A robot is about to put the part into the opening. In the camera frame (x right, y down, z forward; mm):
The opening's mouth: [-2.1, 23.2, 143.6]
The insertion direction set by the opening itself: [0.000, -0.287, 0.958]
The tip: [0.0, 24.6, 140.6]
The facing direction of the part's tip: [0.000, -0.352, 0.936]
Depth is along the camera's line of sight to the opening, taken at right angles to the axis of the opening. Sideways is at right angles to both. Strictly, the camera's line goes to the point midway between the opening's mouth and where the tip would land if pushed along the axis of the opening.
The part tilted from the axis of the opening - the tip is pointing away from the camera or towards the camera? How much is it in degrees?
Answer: 4° towards
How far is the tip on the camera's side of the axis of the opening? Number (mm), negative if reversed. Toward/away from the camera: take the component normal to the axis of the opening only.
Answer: -0.5
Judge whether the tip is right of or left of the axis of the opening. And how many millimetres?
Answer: 2.1 mm right
